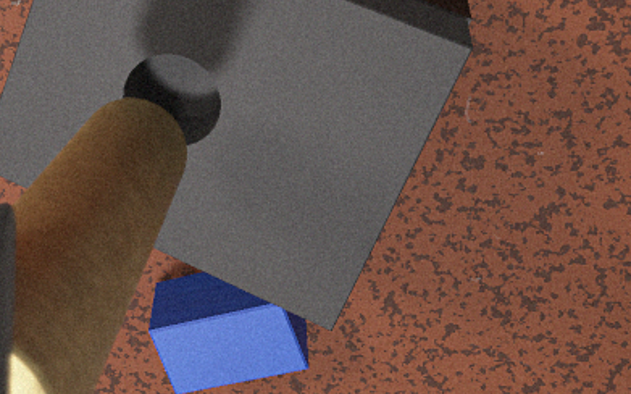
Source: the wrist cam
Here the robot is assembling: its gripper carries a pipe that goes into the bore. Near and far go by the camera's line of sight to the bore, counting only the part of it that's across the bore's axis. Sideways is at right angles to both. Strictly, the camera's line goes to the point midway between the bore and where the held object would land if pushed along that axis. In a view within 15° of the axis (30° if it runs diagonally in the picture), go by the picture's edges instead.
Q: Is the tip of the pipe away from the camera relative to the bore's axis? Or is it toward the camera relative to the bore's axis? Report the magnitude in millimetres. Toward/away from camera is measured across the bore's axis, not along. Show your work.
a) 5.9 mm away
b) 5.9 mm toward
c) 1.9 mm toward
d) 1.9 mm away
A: Leading end at (133, 150), bore at (171, 100)
Gap along the axis ≈ 31.7 mm
Pushed straight in, it lands at (166, 88)
Its miss has a component of 8.2 px toward the camera
Scale that way ≈ 4.4 px/mm
Offset = 8.2 / 4.4 = 1.9 mm
Answer: c
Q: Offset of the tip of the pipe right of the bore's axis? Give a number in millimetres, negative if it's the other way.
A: -2.1
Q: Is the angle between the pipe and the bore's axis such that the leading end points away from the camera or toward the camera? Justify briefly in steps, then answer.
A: If it were straight, the pipe would be seen about 27° from end-on
It's seen about 17° from end-on
Its rear end leans 27 - 17 = 10° toward the camera, so its leading end points away from the camera
Answer: Away
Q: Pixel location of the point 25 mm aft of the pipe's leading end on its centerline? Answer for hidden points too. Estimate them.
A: (109, 188)
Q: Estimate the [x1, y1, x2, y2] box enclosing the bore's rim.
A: [123, 54, 221, 146]
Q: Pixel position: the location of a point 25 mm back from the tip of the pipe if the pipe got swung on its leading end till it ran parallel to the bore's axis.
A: (99, 213)
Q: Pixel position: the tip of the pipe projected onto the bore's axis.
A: (139, 164)
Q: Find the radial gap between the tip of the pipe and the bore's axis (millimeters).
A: 2.8 mm
